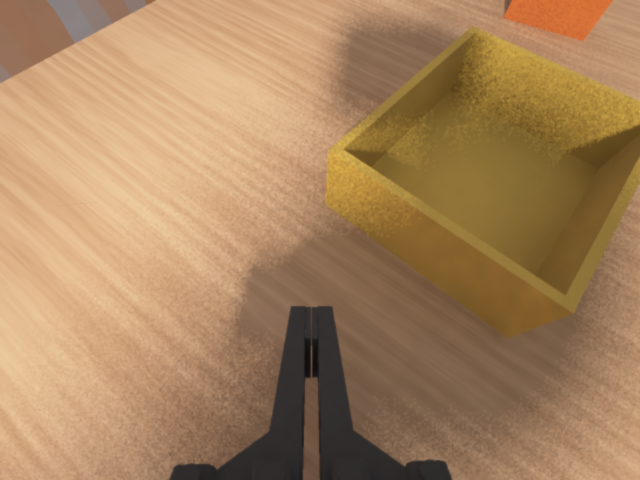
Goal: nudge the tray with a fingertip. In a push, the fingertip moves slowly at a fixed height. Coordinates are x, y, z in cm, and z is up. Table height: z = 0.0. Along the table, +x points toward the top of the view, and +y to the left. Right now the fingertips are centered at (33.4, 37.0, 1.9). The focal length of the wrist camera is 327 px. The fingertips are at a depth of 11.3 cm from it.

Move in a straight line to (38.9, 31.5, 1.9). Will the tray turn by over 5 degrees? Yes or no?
No
